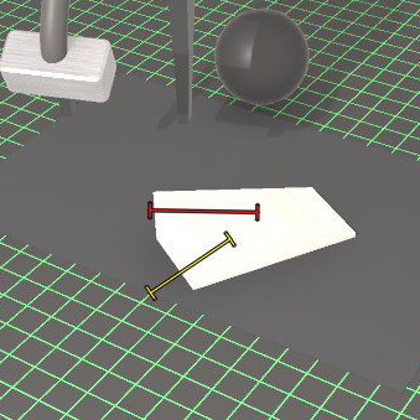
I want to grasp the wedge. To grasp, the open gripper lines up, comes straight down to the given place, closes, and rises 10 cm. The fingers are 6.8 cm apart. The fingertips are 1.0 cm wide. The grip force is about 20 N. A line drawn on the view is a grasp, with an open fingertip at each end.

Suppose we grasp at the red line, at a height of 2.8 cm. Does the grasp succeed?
No.
